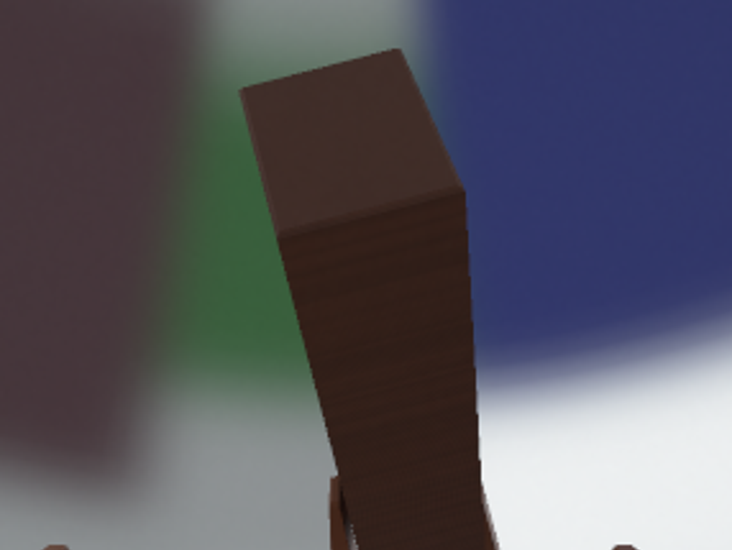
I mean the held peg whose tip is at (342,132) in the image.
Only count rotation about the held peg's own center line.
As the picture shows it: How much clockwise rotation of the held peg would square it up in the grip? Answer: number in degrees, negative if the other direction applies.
+12
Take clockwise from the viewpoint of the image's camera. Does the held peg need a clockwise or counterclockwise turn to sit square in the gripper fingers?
Clockwise
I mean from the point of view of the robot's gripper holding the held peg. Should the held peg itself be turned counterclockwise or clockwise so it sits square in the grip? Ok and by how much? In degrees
Counterclockwise, 12 degrees
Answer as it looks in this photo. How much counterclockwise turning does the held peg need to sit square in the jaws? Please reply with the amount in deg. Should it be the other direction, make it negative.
-12
